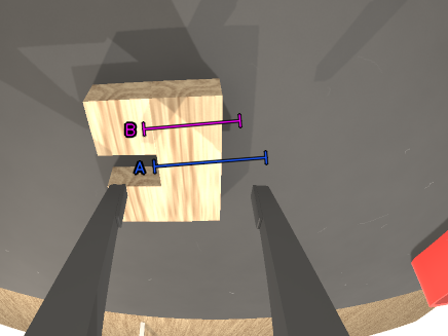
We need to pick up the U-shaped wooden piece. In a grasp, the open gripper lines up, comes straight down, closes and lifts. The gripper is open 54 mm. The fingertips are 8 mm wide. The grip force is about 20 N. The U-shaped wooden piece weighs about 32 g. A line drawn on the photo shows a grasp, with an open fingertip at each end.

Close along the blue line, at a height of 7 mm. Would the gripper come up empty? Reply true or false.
false
